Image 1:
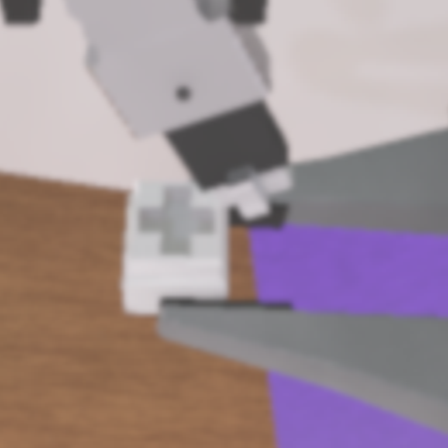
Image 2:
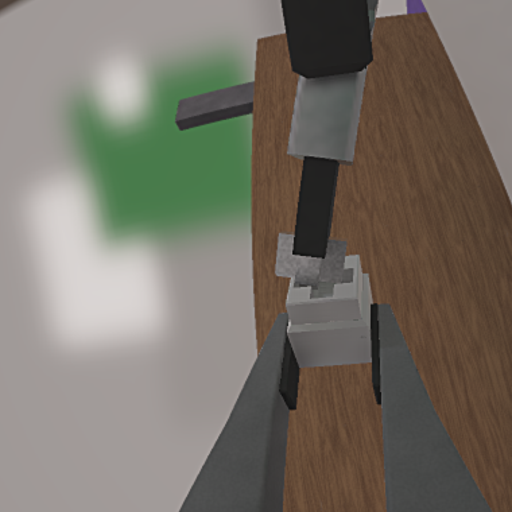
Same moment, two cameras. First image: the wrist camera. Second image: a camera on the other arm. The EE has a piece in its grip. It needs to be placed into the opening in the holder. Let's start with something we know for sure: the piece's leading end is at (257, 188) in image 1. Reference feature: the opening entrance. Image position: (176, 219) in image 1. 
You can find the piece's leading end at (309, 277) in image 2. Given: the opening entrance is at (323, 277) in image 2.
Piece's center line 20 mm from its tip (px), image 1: (214, 117)
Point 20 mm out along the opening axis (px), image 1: (176, 169)
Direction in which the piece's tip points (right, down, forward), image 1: [0.42, 0.72, 0.55]
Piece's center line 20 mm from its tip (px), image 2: (320, 185)
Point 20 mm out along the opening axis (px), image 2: (308, 212)
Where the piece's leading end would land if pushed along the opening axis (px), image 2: (320, 319)
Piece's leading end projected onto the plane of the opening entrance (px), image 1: (253, 219)
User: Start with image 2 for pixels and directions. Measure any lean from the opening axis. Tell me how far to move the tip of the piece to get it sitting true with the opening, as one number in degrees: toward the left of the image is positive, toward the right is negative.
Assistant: -20°
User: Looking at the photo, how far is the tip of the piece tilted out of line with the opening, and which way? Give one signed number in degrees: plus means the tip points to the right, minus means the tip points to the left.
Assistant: -20°
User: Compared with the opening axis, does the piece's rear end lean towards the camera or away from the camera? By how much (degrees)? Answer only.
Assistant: 24° away
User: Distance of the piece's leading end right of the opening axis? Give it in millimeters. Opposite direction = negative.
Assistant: -3
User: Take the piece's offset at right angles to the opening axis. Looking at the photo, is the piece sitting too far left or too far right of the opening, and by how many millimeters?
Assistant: Too far left, 3 mm
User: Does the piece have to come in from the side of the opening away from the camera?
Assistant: No
